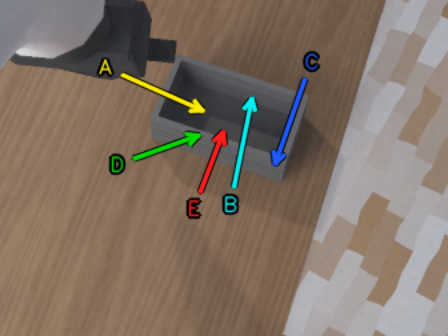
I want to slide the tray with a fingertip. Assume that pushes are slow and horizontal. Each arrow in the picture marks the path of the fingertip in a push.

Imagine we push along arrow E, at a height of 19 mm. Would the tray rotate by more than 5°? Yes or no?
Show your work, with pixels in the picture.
The push goes from [200, 191] to [223, 132].
In the picture, it goes mostly up.
The center of mass is at [229, 119].
The push's line passes through the center of mass.
Pushing up, through the center of mass, slides it with almost no turn.
Answer: No
